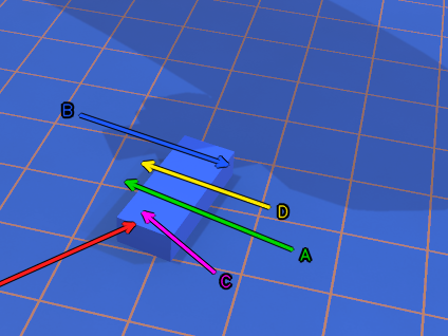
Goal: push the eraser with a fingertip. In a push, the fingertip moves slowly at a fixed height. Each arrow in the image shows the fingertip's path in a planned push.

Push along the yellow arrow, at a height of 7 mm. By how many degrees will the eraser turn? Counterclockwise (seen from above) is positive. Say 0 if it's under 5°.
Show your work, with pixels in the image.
The push goes from [268, 207] to [143, 163].
In the image, it goes mostly left.
The center of mass is at [178, 194].
The push's line passes above the center of mass.
Pushing left, above the center of mass, turns it counterclockwise.
Answer: 46
